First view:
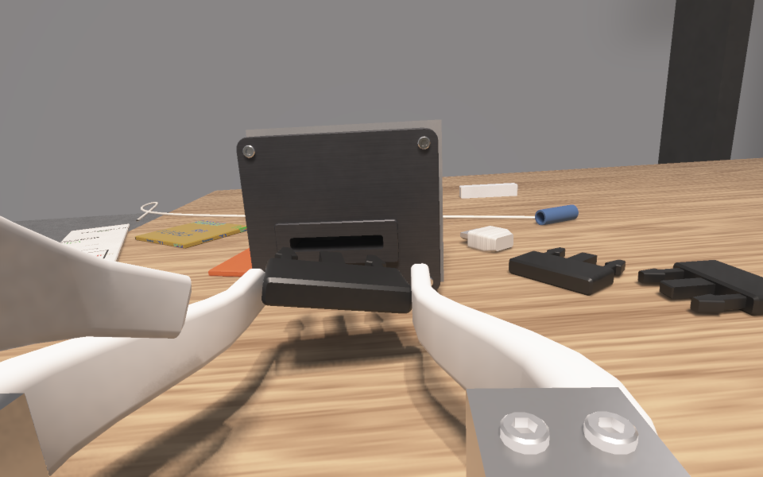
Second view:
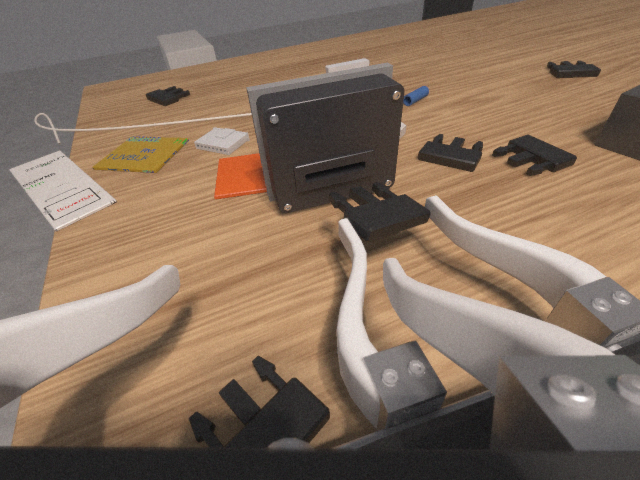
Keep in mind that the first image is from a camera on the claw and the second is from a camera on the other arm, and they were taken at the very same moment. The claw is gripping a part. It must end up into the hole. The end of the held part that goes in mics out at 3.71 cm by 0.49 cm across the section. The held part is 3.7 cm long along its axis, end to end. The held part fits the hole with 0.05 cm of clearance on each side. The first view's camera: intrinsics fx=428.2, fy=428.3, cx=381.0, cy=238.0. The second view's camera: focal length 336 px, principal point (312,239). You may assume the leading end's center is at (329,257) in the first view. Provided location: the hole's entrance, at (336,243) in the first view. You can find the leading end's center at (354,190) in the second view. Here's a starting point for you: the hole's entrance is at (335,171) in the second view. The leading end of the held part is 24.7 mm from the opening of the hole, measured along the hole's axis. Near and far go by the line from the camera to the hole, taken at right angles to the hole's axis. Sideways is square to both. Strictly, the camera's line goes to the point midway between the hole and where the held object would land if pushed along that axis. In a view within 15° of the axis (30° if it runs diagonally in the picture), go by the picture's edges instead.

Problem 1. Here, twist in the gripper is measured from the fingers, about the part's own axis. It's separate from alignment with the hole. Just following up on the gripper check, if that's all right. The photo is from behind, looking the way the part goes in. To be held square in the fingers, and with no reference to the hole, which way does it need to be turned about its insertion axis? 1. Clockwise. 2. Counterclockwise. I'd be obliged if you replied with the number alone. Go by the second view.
2
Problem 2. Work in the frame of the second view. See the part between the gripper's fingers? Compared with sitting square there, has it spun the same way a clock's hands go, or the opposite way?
It has spun the same way as a clock's hands, by 12°.
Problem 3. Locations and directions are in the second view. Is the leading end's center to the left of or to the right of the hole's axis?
right
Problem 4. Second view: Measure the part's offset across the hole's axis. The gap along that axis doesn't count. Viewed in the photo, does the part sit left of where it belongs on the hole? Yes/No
No
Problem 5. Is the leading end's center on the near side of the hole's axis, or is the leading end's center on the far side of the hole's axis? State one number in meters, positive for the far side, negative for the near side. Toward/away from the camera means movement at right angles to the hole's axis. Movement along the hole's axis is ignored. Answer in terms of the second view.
-0.0006
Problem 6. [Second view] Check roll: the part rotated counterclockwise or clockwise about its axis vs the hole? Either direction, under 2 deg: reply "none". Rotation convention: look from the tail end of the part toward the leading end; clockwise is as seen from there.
clockwise
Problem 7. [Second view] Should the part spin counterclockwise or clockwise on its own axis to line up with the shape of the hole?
counterclockwise
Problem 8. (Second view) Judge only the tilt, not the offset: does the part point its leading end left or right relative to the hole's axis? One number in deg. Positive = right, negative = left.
-13
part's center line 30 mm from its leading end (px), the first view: (338,288)
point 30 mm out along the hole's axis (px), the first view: (322,267)
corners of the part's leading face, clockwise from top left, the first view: (281,246), (377,255), (375,268), (280,260)
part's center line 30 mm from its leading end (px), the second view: (391,219)
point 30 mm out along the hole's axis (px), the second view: (354,199)
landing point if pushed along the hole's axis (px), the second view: (338,169)
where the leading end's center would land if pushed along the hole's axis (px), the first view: (340,239)
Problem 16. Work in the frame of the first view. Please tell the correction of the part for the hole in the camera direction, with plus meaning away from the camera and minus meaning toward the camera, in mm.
+2.2 mm
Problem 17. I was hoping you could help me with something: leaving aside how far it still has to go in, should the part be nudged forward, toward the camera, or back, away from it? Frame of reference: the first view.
back
